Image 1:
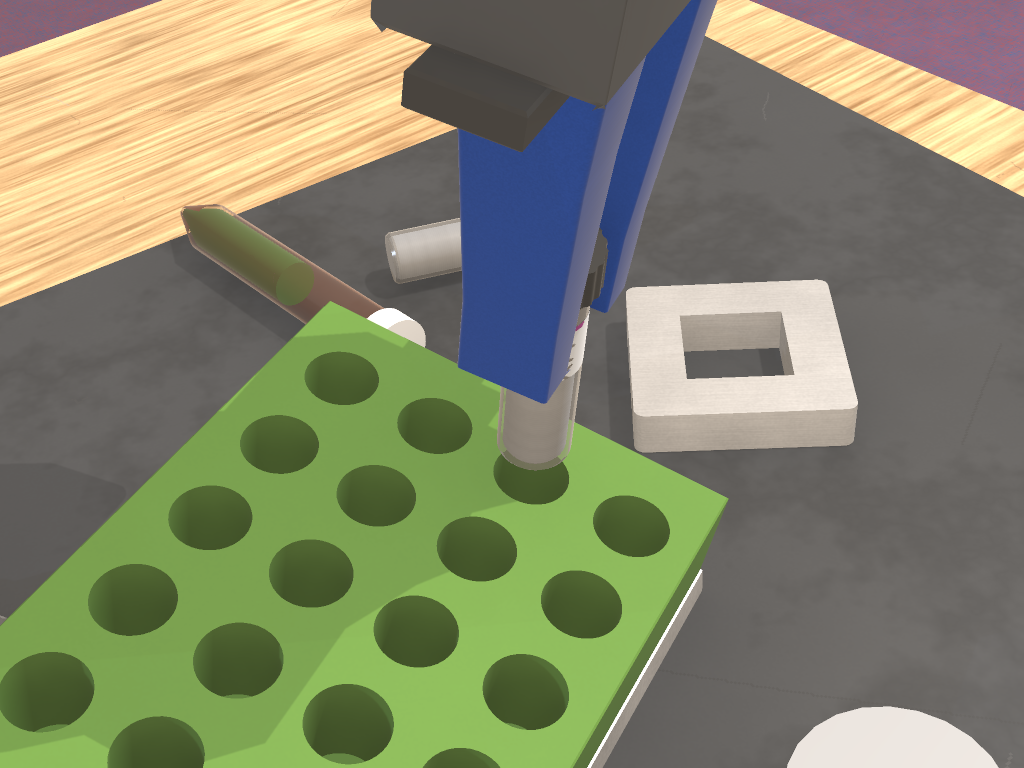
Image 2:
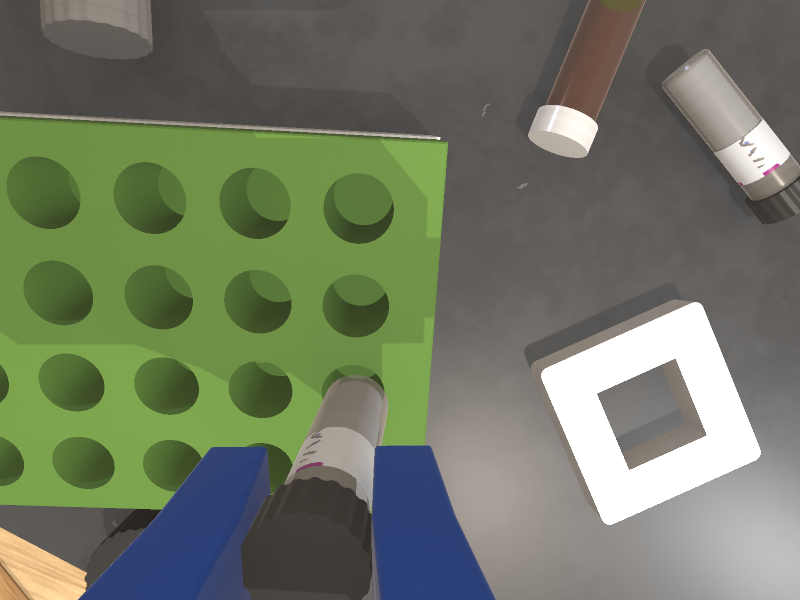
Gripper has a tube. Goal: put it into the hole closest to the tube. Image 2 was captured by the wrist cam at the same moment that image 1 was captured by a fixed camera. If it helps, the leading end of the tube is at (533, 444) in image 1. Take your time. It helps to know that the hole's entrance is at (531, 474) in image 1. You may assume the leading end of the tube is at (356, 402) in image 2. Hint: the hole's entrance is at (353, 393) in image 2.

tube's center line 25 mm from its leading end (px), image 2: (339, 458)
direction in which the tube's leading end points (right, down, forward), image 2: [0.06, -0.24, 0.97]
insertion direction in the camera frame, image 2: [-0.02, -0.31, 0.95]
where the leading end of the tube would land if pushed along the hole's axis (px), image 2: (358, 388)
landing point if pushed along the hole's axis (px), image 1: (527, 467)

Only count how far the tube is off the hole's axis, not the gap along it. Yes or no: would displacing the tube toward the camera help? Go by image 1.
Yes

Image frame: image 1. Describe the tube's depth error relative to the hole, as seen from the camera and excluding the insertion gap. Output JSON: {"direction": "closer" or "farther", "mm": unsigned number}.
{"direction": "farther", "mm": 1.6}

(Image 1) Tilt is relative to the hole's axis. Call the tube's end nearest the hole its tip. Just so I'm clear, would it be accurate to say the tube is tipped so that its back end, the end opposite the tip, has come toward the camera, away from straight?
Yes

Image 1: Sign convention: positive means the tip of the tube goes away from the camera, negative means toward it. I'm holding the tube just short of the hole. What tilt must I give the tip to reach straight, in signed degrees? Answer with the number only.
-3

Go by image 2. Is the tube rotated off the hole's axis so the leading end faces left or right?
right

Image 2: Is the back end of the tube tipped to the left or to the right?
left

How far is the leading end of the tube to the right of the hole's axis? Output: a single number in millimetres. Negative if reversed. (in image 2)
1.1

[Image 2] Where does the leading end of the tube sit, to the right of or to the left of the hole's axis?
right
